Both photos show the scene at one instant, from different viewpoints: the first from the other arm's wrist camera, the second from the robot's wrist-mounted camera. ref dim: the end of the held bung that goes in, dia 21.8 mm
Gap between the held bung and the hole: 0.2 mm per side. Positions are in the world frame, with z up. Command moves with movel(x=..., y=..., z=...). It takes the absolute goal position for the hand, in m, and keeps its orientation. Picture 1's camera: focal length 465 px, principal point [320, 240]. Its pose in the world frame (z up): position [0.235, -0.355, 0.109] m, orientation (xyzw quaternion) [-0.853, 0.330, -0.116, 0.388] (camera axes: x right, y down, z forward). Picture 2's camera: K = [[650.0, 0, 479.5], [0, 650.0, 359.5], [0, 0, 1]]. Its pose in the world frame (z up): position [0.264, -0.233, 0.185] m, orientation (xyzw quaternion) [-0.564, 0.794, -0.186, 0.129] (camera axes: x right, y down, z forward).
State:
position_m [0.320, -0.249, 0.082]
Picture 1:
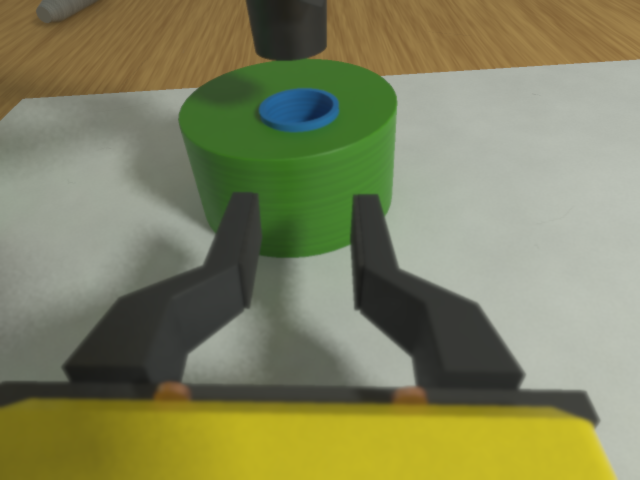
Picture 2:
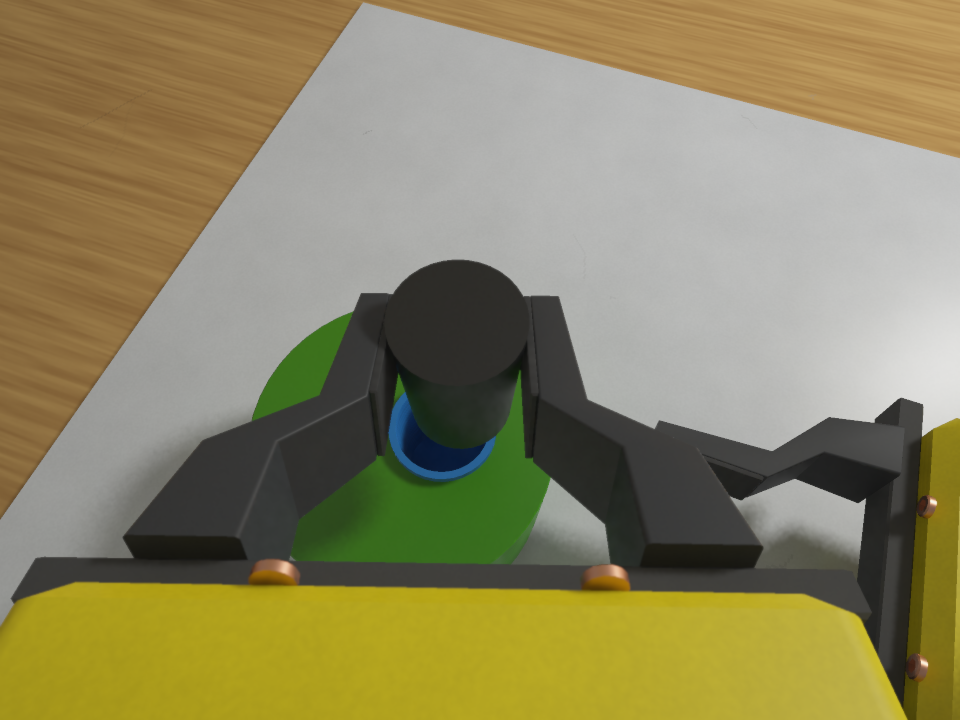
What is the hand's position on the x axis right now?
0.320 m
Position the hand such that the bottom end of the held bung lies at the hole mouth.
movel(x=0.324, y=-0.245, z=0.062)
